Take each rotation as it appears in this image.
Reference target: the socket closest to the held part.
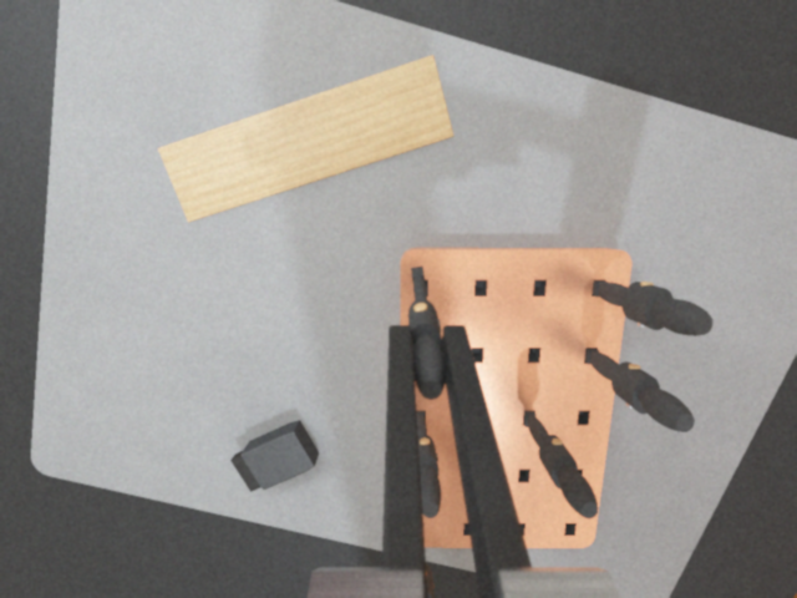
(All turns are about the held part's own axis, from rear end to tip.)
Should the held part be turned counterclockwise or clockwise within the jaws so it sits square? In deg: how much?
Clockwise, 11.0°

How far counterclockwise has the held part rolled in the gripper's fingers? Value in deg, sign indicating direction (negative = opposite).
+11.0
